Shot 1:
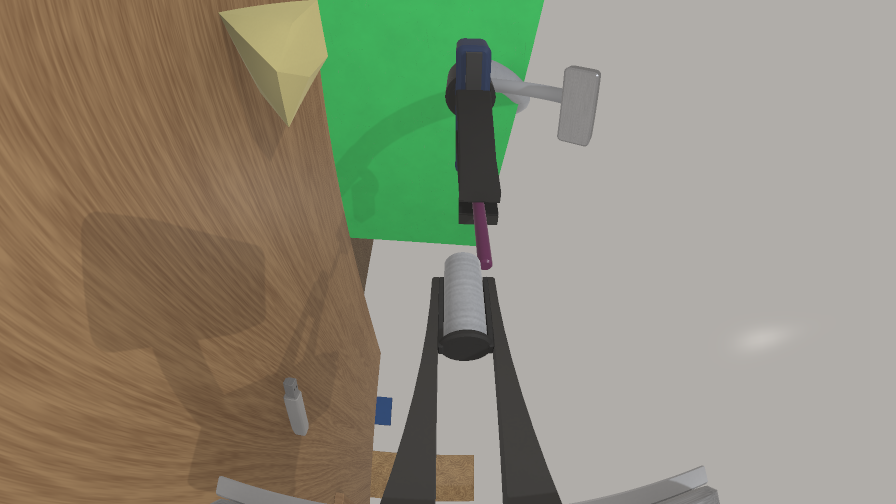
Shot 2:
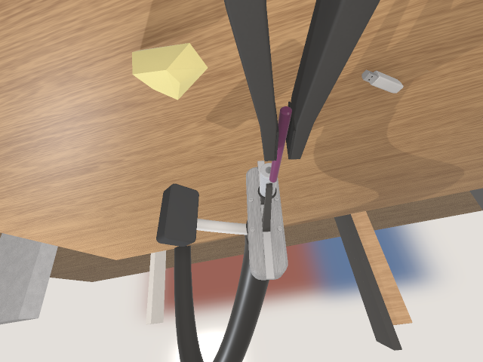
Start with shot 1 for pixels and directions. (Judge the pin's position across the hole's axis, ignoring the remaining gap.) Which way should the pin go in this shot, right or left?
It should go left.

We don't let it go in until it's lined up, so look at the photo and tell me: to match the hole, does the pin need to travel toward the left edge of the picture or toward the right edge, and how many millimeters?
Toward the left edge, 8.5 mm

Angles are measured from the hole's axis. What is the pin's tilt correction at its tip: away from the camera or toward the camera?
The tip needs 2° away from the camera.

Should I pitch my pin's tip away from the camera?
Yes.

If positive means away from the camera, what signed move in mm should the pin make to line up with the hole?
-2.9 mm
